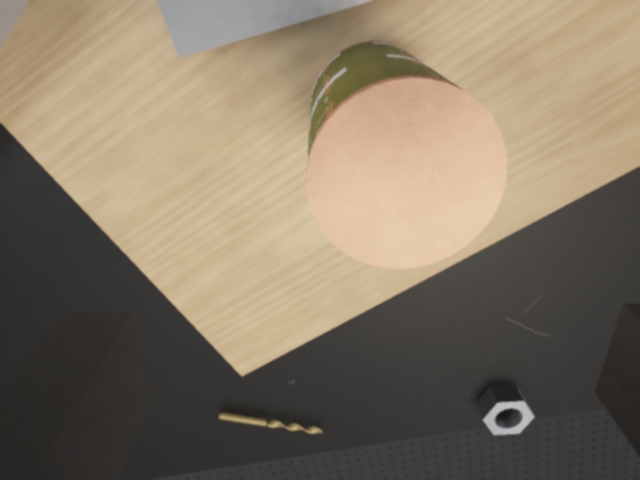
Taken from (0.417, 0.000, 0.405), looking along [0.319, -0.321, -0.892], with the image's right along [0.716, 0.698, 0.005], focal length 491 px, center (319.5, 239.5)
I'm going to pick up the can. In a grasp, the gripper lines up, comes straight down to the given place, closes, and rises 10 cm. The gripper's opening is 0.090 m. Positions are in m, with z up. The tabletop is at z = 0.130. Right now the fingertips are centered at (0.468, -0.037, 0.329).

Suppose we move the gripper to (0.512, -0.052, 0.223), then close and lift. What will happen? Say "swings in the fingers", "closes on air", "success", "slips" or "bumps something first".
closes on air

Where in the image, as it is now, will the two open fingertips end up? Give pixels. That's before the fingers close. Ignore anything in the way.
(286, 265) and (497, 262)

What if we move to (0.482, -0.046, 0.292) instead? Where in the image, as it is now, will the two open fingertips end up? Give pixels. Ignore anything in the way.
(207, 311) and (530, 306)

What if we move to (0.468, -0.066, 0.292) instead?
(124, 326) and (444, 321)

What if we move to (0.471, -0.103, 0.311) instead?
(33, 451) and (362, 446)

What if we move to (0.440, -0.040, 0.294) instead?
(83, 203) and (454, 197)

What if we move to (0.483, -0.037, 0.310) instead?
(221, 336) and (597, 330)
